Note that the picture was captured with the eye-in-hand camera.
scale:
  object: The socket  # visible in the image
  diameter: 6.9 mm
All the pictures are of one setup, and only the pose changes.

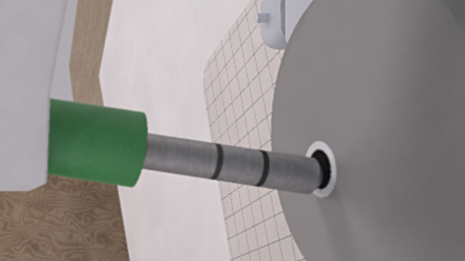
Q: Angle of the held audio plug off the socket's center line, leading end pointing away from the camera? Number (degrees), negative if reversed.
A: 0
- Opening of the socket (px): (320,169)

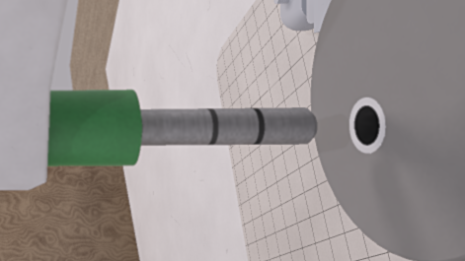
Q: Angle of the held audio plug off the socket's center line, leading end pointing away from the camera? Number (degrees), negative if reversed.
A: 0
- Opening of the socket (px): (366,125)

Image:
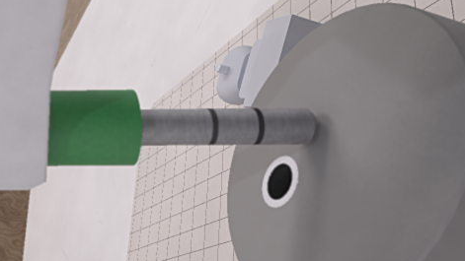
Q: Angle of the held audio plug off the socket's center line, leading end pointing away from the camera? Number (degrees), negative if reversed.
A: -6
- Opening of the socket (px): (279,181)

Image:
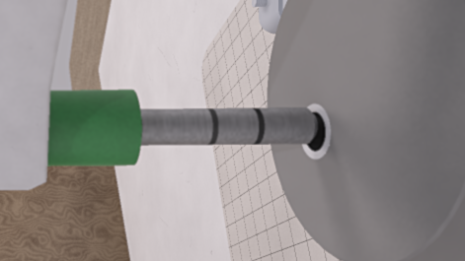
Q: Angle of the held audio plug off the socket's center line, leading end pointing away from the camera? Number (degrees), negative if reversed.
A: 0
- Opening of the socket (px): (314,131)

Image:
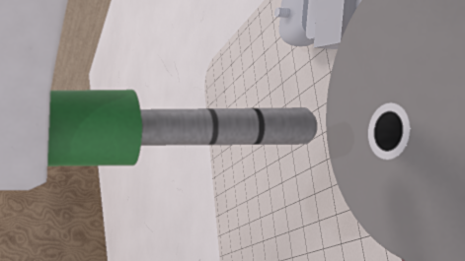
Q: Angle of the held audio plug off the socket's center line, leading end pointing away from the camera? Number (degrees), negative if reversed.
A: -2
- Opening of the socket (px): (388,131)

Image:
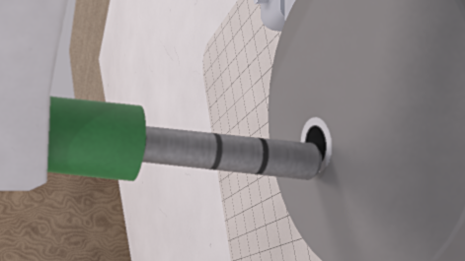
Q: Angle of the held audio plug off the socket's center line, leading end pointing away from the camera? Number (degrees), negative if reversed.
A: 0
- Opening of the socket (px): (315,144)

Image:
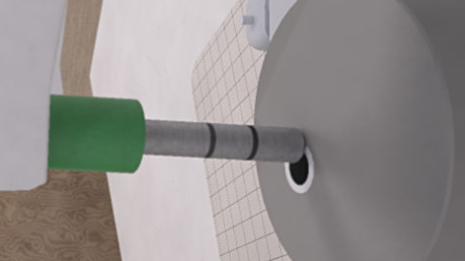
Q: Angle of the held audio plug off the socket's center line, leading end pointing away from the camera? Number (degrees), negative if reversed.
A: 4
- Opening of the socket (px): (298,166)

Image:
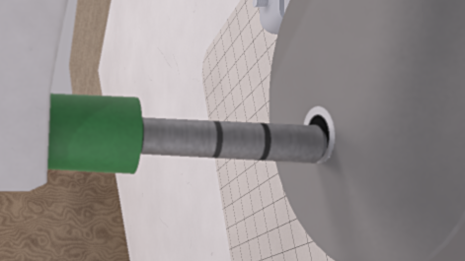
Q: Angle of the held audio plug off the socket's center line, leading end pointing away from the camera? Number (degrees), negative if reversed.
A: -3
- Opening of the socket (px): (318,134)
